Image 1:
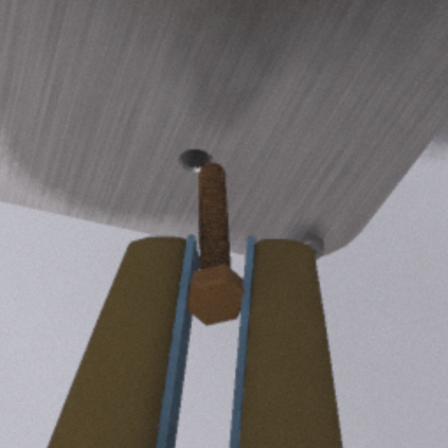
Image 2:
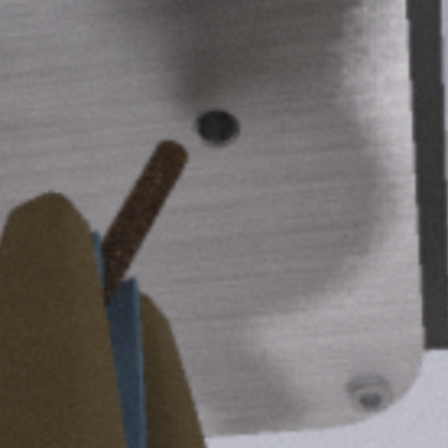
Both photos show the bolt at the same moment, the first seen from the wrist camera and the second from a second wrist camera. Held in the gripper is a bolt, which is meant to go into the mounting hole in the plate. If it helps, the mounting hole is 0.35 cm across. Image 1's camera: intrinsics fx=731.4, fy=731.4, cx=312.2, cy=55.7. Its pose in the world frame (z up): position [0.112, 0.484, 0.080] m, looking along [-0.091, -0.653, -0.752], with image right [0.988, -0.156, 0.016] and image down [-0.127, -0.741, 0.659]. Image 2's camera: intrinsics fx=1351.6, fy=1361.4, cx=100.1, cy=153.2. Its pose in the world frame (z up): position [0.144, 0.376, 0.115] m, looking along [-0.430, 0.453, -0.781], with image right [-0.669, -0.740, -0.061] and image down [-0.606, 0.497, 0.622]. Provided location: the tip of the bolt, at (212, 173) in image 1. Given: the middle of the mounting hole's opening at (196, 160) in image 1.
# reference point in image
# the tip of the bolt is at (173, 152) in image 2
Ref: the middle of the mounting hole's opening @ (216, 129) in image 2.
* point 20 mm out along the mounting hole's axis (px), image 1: (174, 317)
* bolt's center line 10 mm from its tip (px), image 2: (127, 233)
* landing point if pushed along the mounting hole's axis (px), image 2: (174, 122)
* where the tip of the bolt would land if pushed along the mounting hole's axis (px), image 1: (215, 145)
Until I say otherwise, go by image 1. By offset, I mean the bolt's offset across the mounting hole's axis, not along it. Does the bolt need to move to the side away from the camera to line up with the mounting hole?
Yes
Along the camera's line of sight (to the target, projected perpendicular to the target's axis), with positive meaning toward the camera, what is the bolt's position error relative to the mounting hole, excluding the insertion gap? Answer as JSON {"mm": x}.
{"mm": 3.1}
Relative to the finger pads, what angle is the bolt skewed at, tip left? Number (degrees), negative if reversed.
8
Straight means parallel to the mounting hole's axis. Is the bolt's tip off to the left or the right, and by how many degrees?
The left, 4°
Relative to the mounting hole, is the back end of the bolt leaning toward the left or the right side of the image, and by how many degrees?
Toward the right side, 4 degrees
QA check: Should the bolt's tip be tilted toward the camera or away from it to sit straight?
The tip should be tilted 20° toward the camera.
